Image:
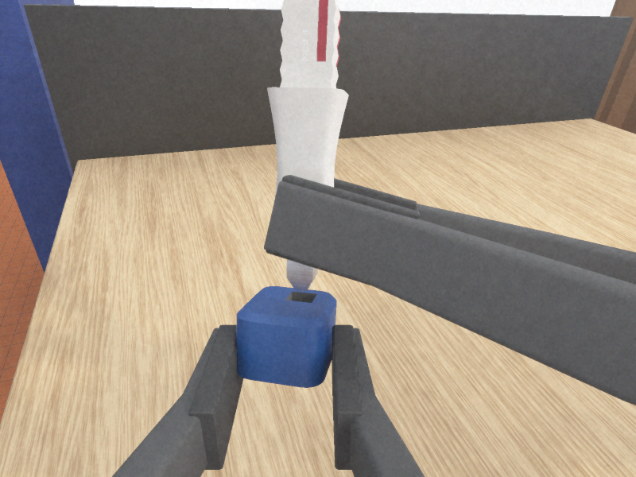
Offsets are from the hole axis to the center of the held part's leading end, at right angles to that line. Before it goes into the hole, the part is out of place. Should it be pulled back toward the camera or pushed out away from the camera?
Pushed out
